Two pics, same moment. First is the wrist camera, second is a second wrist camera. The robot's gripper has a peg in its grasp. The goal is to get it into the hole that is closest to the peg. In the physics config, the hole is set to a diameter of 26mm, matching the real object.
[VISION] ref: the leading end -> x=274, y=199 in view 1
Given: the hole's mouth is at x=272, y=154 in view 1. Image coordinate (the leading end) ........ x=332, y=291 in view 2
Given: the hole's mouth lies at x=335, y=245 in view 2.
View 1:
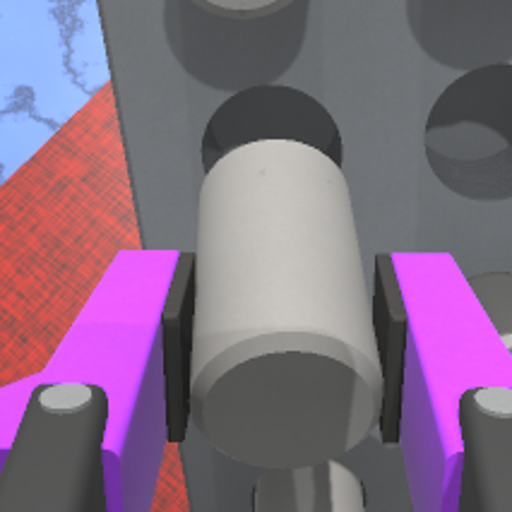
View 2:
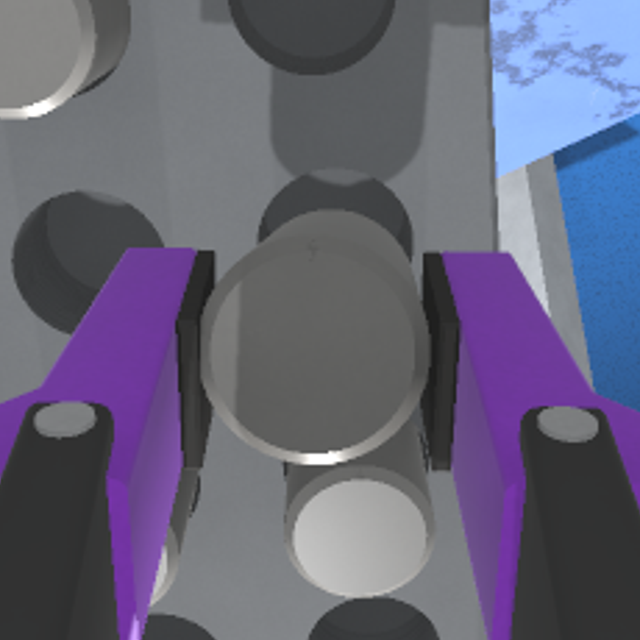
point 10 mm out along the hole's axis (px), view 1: x=271, y=173
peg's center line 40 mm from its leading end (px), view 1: x=285, y=374
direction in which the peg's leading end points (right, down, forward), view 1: [-0.06, -0.62, 0.78]
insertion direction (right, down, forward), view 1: [-0.01, -0.45, 0.89]
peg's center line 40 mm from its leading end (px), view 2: x=316, y=342
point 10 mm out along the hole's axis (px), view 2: x=336, y=264
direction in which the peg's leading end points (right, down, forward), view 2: [0.04, -0.12, 0.99]
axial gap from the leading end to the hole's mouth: 22.4 mm
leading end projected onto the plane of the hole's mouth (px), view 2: x=331, y=246
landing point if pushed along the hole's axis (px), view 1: x=275, y=153
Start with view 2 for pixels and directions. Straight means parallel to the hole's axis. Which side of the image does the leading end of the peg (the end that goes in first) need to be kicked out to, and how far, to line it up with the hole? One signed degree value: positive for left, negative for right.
3°
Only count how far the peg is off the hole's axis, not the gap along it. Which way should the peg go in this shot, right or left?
It should go right.
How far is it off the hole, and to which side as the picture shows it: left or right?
0.7 mm to the left
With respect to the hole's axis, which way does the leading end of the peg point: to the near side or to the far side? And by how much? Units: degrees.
far side, 12°
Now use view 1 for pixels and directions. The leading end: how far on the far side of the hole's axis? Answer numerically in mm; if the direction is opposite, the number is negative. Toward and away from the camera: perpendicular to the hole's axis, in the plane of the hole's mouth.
-0.2
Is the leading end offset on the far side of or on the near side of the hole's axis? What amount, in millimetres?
near side, 0.2 mm
